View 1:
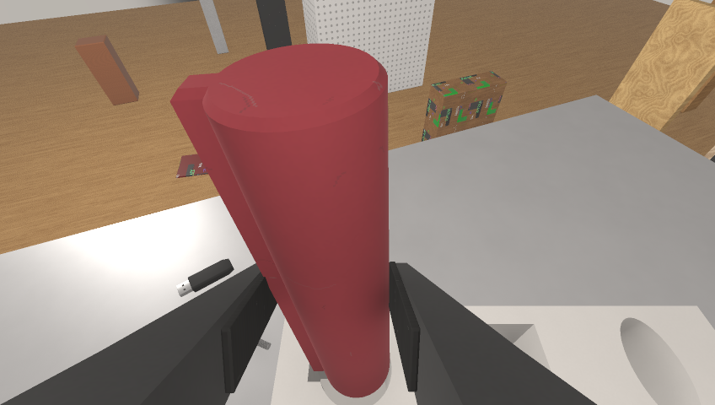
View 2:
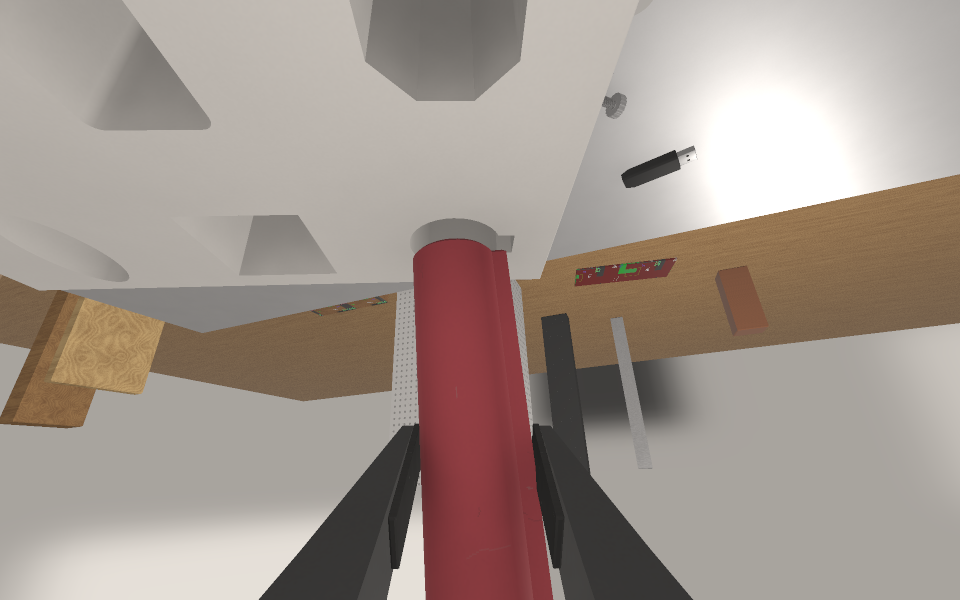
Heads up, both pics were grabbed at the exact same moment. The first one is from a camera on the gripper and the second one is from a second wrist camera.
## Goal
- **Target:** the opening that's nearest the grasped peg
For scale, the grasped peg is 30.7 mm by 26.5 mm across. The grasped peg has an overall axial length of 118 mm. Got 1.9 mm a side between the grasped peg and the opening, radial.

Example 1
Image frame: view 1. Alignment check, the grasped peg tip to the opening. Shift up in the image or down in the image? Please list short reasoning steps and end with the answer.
Tip at (357, 361), opening at (355, 367)
Gap along the axis ≈ 3.7 mm
Pushed straight in, it lands at (357, 364)
Its miss has a component of 3.0 px up in the image
Scale that way ≈ 2.61 px/mm
Offset = 3.0 / 2.61 = 1.1 mm
Answer: Down
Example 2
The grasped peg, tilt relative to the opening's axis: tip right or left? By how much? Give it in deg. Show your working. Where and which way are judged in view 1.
Tip at (357, 361)
50 mm back along its center line: (344, 303)
If it were straight, that would be at (354, 311)
The difference has a component of 10.2 px left
At about 3.41 px/mm, that's 10.2 / 3.41 = 3.0 mm
Its rear end leans asin(3.0 / 50) = 3° that way, so its tip points right
Answer: Right, 3°
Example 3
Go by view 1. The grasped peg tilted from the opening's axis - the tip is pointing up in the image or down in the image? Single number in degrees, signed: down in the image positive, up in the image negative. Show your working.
Tip at (357, 361)
50 mm back along its center line: (344, 303)
If it were straight, that would be at (354, 311)
The difference has a component of 8.8 px up in the image
At about 3.29 px/mm, that's 8.8 / 3.29 = 2.7 mm
Its rear end leans asin(2.7 / 50) = 3° that way, so its tip points down in the image
Answer: 3
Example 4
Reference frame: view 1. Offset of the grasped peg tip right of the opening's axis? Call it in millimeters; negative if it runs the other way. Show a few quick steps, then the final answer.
Tip at (357, 361), opening at (355, 367)
Gap along the axis ≈ 3.7 mm
Pushed straight in, it lands at (357, 364)
Its miss has a component of 2.2 px right
Scale that way ≈ 2.4 px/mm
Offset = 2.2 / 2.4 = 0.9 mm
Answer: 0.9
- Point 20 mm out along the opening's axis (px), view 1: (354, 352)
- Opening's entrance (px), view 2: (455, 245)
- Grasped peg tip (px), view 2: (452, 256)
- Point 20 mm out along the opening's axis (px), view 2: (456, 300)
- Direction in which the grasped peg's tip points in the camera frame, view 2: [-0.10, -0.93, 0.35]
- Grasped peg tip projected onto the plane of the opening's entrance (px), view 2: (452, 247)
